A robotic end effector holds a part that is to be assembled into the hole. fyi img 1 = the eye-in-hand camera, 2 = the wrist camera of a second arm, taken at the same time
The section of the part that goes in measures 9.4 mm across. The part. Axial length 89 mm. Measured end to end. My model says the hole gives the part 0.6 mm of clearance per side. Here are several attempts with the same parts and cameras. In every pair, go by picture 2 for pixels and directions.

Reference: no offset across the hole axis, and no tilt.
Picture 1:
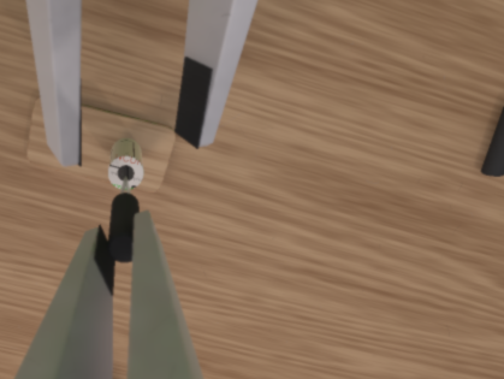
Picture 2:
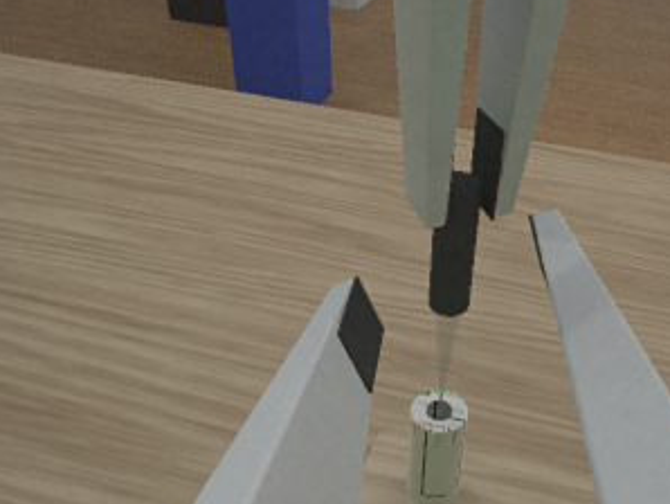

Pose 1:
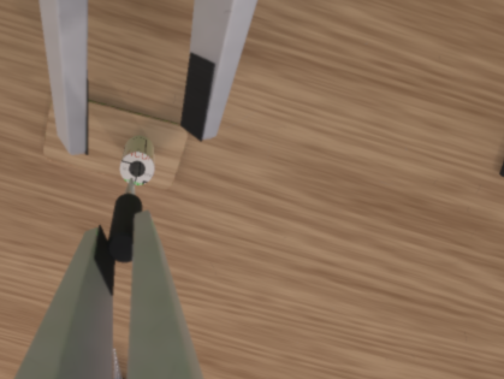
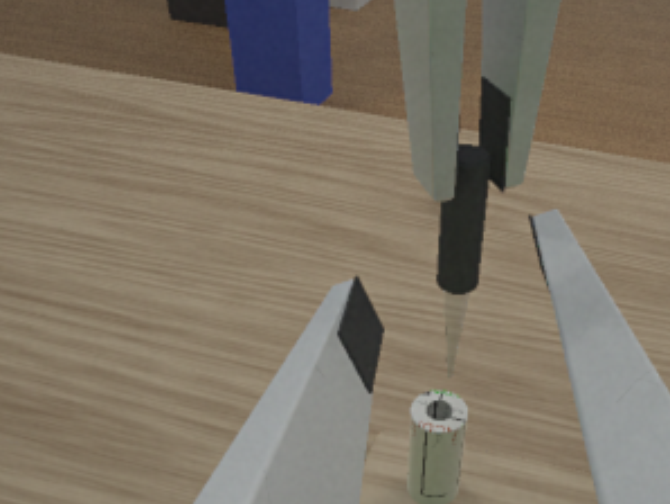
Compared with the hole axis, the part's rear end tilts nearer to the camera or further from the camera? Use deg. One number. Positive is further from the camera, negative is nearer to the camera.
0
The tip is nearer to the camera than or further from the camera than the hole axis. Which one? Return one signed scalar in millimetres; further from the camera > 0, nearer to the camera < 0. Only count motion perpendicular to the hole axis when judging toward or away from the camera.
1.4
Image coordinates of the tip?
(449, 376)
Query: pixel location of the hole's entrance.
(439, 410)

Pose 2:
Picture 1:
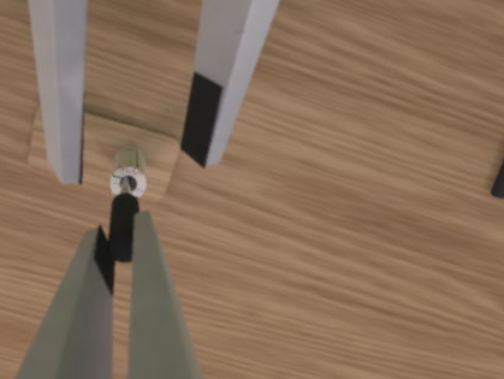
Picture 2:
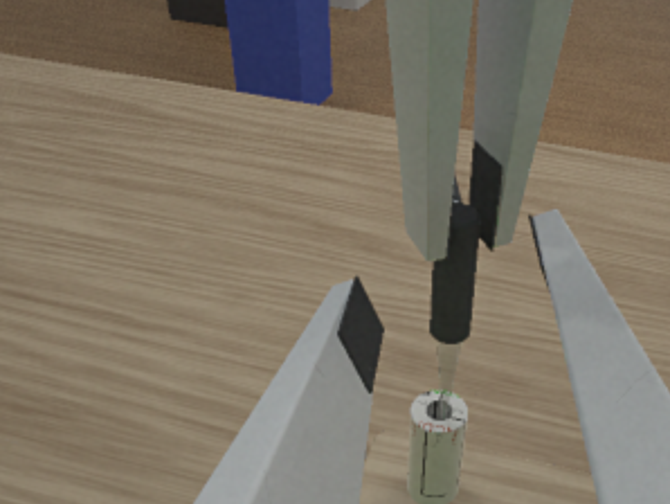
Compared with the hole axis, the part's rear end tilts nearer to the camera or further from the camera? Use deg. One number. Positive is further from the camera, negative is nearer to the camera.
0
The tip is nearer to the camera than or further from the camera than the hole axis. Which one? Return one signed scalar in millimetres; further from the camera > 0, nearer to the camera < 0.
-3.6
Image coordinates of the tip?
(443, 417)
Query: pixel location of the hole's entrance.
(439, 410)

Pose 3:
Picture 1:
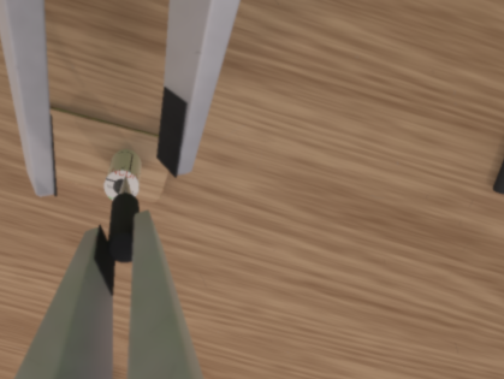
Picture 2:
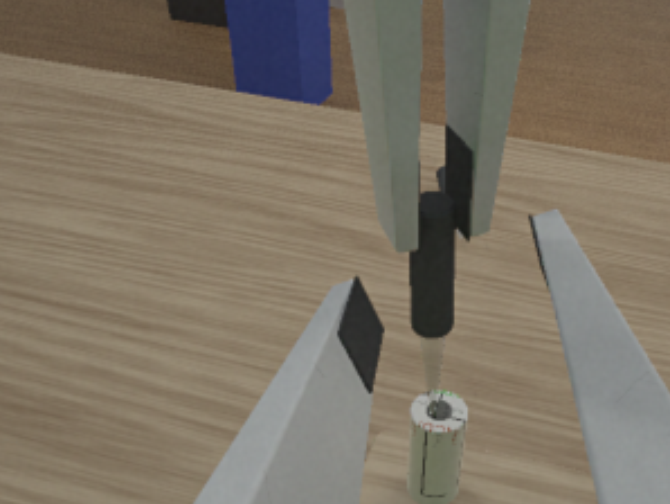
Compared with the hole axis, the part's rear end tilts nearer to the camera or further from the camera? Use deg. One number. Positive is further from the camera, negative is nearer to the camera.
-1
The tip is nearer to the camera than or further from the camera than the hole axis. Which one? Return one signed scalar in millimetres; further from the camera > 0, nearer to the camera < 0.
-8.7
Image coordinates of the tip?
(432, 413)
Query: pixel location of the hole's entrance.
(439, 410)

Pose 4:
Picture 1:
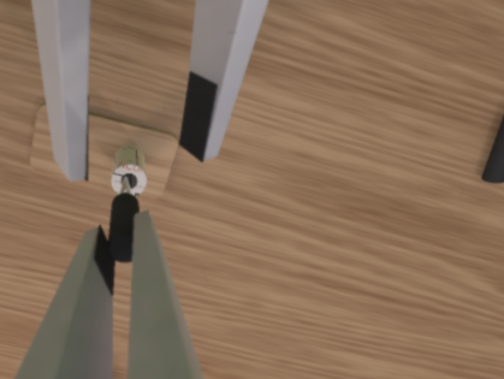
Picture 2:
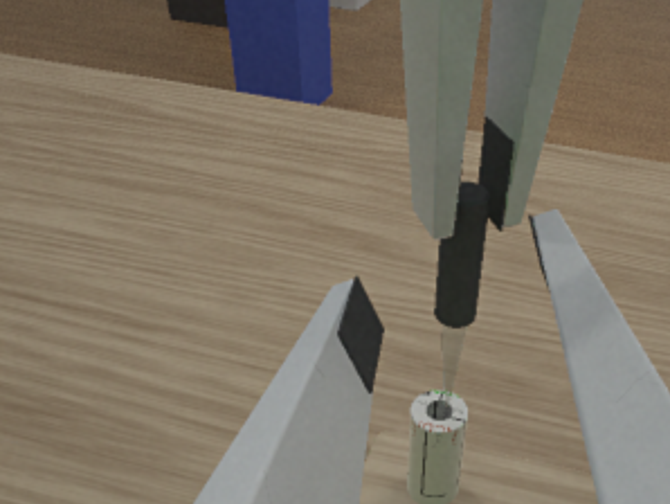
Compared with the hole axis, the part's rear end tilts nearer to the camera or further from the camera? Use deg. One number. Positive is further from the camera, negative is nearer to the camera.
0
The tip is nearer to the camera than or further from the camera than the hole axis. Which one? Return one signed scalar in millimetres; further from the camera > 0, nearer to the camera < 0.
-4.6
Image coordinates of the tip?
(446, 405)
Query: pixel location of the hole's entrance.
(439, 410)

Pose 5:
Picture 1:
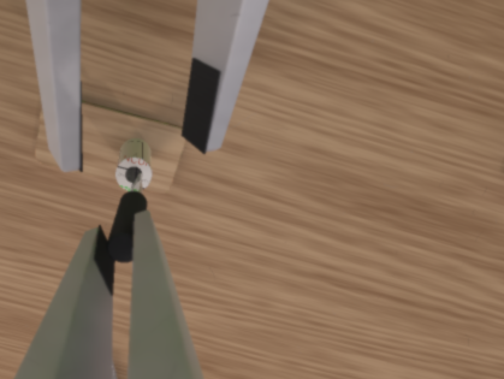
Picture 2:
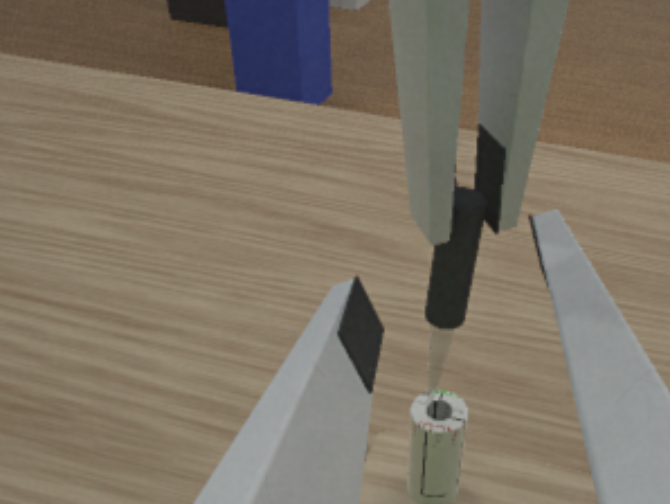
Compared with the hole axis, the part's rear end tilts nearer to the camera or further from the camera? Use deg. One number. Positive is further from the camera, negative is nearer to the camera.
1
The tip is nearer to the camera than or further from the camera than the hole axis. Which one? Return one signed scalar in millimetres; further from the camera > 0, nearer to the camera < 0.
-2.0
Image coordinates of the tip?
(429, 406)
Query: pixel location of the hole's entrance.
(439, 410)
